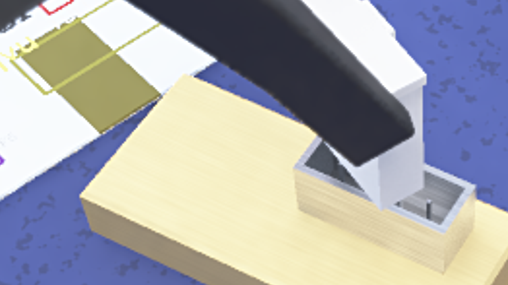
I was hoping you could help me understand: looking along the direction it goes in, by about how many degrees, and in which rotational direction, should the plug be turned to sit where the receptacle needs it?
27° counterclockwise
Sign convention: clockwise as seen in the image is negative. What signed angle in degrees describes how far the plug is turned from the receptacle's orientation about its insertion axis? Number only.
-27
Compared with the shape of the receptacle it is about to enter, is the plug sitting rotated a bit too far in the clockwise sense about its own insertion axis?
Yes
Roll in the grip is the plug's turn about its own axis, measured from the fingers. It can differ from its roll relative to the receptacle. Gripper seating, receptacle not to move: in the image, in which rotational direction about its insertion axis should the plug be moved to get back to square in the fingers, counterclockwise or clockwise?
Clockwise
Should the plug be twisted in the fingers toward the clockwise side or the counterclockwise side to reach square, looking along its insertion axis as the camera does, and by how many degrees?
the clockwise side, 19 degrees
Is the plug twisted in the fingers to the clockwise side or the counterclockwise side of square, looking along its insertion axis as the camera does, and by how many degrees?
the counterclockwise side, 19 degrees
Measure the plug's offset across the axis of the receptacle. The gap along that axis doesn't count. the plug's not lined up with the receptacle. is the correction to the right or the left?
to the right
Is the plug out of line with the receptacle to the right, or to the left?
left
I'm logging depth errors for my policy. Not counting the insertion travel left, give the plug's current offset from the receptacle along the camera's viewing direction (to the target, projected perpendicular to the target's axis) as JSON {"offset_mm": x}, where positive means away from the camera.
{"offset_mm": -2.9}
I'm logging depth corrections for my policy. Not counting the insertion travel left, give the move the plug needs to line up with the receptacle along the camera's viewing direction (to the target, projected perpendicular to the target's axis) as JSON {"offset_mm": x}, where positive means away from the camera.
{"offset_mm": 2.9}
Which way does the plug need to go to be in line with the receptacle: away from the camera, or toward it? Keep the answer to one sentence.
It needs to go away from the camera.
